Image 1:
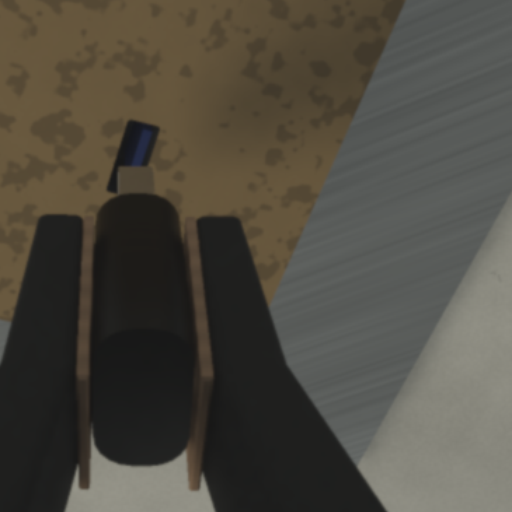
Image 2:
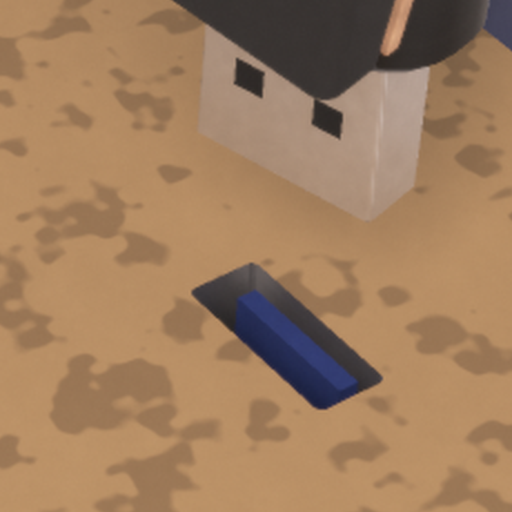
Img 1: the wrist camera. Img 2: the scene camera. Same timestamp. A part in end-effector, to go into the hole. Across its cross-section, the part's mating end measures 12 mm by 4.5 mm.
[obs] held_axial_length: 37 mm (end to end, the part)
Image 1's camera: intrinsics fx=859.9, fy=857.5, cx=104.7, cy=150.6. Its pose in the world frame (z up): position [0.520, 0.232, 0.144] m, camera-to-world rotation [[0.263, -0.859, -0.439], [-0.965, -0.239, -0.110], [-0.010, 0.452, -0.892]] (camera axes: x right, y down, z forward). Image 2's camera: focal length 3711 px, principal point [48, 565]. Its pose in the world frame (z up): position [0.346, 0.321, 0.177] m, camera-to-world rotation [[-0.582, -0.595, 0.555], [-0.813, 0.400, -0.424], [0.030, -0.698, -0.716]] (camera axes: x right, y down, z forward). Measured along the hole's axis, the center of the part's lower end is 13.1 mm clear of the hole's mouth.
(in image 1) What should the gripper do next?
Twist the part 15° clockwise, as seen from its tail end. Then push it straight in.

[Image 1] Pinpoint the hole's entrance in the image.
[132, 159]

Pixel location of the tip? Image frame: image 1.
[134, 205]

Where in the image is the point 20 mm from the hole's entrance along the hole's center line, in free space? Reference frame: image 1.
[135, 233]

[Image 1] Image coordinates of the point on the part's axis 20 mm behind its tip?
[138, 296]

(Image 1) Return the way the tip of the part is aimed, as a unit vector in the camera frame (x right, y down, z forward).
[0.01, -0.45, 0.89]

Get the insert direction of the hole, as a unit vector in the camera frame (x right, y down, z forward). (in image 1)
[0.01, -0.45, 0.89]

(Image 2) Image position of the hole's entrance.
[286, 335]

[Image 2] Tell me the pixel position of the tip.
[304, 160]

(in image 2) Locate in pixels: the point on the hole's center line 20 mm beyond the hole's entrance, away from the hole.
[314, 60]

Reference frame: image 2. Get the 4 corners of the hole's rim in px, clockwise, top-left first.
[187, 291], [253, 260], [386, 379], [319, 412]

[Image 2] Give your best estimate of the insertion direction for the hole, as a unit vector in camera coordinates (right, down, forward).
[-0.03, 0.70, 0.72]

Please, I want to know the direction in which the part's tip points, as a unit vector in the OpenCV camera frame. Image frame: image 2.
[-0.03, 0.70, 0.72]

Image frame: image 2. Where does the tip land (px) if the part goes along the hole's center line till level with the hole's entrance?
[286, 335]

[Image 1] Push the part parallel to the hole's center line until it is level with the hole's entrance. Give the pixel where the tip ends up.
[132, 160]
